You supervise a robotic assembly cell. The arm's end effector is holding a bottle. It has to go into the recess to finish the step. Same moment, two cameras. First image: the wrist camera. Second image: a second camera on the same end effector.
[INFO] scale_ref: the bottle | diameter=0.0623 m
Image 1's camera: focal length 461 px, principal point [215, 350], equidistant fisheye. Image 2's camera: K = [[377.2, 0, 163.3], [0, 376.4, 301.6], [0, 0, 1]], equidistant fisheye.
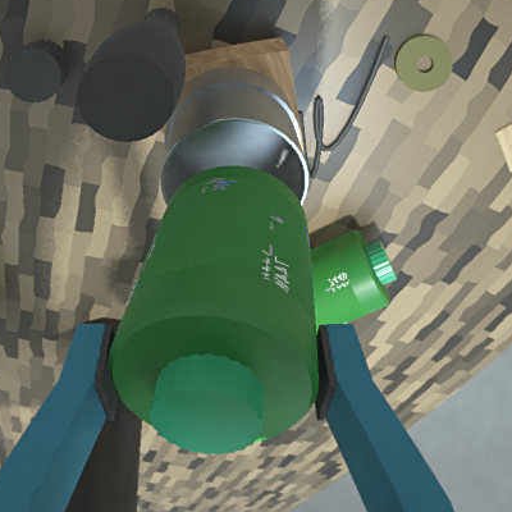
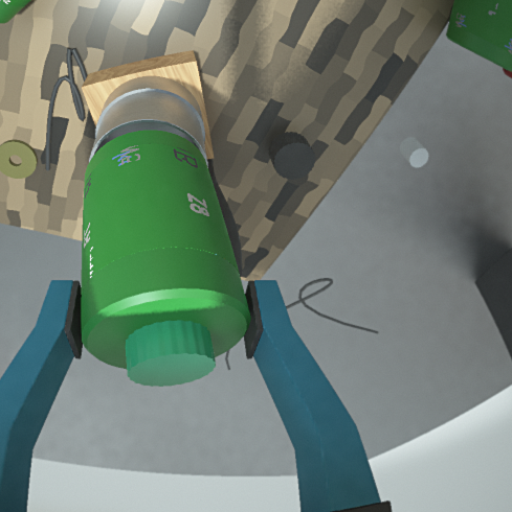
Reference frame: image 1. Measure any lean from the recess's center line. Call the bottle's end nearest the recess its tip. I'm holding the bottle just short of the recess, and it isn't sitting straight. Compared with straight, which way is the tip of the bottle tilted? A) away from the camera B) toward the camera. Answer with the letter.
A
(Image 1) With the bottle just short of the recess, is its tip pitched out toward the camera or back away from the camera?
Back away from the camera
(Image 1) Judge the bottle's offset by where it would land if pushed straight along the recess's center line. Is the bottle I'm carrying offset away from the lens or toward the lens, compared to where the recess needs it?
It's offset away from the lens.
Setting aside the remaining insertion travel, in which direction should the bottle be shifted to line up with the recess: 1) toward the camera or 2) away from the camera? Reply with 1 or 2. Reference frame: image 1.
1
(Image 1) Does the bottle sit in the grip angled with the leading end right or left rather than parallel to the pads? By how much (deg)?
Right, 7 deg
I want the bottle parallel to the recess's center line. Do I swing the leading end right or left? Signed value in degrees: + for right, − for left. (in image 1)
-6
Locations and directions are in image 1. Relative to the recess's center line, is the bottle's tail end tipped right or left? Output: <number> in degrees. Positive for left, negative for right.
6
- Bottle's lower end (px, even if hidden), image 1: [235, 229]
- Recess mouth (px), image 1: [235, 185]
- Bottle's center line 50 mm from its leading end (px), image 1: [224, 302]
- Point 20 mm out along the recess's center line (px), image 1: [236, 210]
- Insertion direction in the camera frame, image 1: [0.00, -0.79, 0.61]
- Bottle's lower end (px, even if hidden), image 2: [146, 179]
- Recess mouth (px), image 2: [148, 173]
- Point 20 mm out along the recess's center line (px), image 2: [146, 193]
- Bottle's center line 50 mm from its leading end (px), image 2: [156, 255]
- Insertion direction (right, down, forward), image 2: [0.00, -0.79, 0.61]
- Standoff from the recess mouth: 20.8 mm
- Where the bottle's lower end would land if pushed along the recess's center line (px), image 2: [147, 158]
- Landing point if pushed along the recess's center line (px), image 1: [234, 202]
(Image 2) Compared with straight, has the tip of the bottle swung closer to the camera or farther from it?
closer
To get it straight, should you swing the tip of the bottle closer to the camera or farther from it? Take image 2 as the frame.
farther
